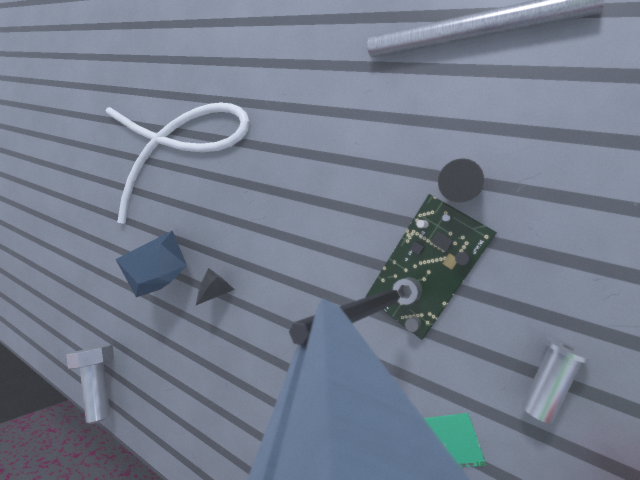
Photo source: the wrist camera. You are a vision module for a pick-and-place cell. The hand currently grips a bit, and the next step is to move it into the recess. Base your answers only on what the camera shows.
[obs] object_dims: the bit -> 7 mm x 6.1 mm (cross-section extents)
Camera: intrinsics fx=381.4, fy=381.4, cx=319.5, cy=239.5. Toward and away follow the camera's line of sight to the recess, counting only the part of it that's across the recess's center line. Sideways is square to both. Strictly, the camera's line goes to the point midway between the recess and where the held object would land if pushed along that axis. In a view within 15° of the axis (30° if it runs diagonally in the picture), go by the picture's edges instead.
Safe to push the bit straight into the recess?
Yes. It's lined up and straight, so guide it straight in.
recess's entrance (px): x=404, y=291
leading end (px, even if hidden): x=393, y=296
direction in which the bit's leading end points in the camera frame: [0.49, 0.00, 0.87]
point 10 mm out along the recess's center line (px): x=398, y=294
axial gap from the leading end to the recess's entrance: 18.2 mm
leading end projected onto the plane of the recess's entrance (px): x=404, y=291
